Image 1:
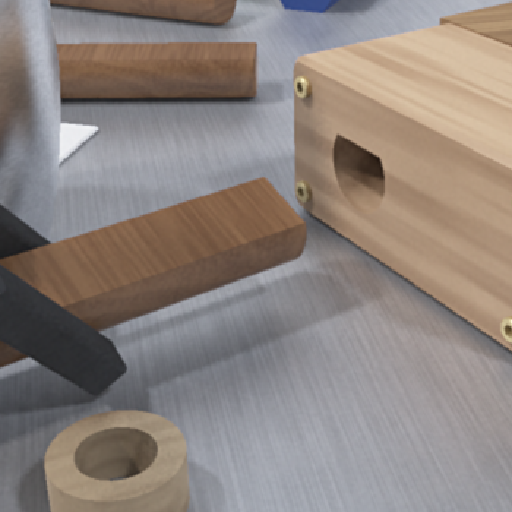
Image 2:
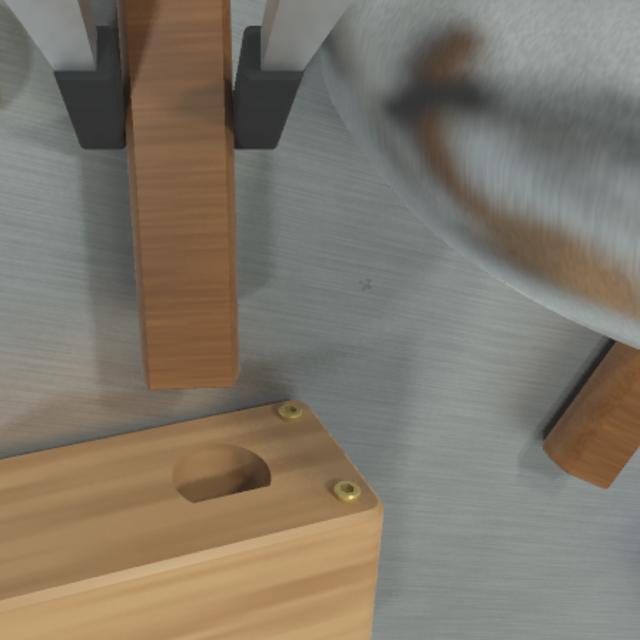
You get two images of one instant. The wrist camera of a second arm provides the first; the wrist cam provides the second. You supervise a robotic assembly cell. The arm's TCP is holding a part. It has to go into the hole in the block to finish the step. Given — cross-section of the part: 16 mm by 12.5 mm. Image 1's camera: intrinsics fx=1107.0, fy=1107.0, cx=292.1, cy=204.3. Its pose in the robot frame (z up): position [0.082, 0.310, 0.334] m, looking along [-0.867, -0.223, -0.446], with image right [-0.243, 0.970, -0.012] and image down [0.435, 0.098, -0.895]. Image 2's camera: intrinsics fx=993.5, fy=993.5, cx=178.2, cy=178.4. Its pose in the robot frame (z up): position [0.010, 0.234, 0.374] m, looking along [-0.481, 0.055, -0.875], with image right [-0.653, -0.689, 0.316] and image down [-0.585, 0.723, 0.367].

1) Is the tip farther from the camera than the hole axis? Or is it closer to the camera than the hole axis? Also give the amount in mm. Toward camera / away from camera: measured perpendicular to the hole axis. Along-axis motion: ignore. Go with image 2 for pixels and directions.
0.5 mm farther
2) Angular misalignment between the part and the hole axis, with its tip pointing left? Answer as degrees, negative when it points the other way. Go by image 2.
-2
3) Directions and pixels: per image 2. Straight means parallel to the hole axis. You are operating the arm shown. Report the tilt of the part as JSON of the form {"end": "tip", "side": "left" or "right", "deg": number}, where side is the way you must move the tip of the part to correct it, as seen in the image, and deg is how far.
{"end": "tip", "side": "left", "deg": 2}
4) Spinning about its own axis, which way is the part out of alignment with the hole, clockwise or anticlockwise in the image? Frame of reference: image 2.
It's out clockwise.
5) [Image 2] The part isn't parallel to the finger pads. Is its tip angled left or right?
Right
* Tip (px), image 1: (282, 217)
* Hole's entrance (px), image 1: (358, 169)
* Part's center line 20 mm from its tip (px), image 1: (185, 250)
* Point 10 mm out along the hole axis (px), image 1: (314, 182)
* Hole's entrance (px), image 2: (221, 475)
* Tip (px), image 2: (190, 374)
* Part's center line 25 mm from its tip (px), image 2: (184, 237)
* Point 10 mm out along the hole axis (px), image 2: (222, 427)
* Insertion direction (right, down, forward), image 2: [0.00, 0.92, 0.39]
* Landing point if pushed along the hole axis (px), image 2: (190, 472)
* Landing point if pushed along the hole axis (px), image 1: (372, 190)
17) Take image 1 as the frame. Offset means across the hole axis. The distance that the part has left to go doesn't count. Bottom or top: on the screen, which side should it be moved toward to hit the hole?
top
